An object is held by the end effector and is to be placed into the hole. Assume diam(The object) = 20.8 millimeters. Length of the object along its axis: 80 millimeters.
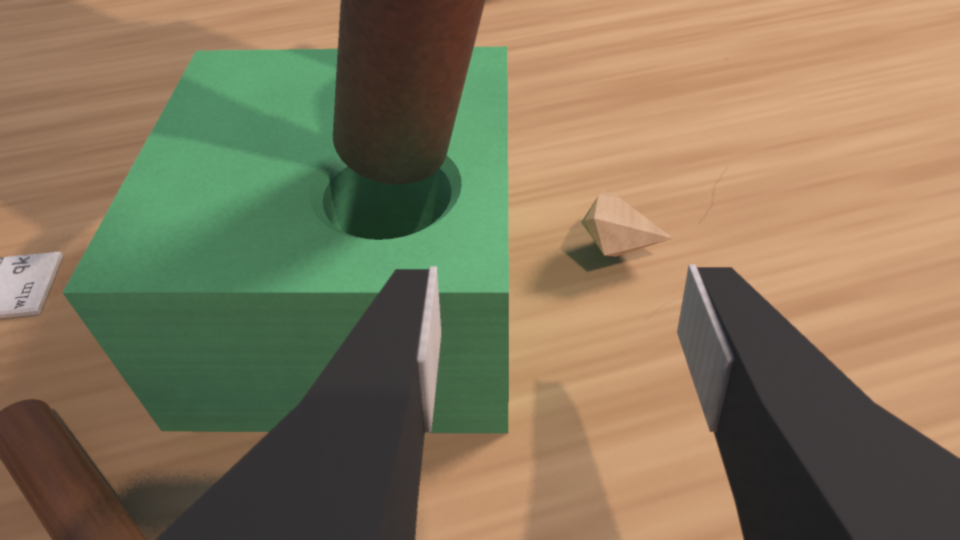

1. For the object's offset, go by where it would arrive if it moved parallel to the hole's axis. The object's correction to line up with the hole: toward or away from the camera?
Toward

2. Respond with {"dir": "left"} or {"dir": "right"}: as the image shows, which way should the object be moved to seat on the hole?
{"dir": "left"}

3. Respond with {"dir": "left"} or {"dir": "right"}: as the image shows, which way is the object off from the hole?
{"dir": "right"}

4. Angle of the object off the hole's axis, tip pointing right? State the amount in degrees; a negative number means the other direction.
-12

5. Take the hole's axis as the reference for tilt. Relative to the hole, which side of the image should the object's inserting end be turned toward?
Right

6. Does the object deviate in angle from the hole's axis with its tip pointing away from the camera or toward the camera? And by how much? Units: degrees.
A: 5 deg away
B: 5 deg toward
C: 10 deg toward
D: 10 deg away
D

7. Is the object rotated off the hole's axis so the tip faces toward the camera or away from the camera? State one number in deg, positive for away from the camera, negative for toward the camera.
10
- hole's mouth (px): x=386, y=186
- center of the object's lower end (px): x=391, y=140
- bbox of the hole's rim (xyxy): [320, 146, 450, 231]
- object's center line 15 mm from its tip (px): x=400, y=76
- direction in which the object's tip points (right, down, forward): [-0.21, 0.55, 0.81]
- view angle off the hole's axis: 50 deg
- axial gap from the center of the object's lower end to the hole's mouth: 7.9 mm
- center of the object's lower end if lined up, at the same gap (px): x=380, y=152
